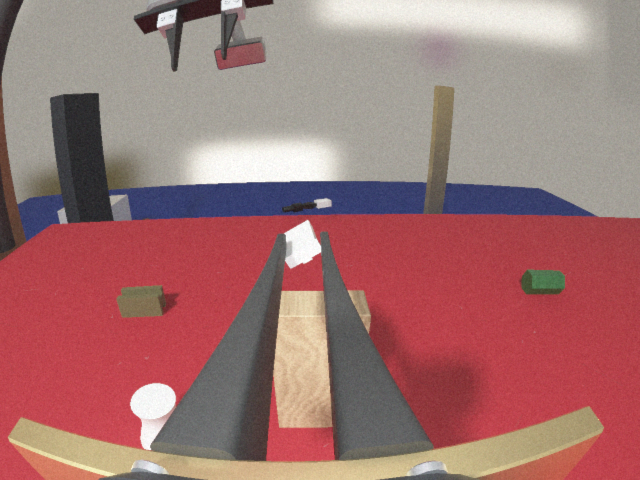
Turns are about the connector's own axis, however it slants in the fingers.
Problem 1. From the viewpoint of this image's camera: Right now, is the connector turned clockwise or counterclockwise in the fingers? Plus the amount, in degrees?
26.2 deg counterclockwise
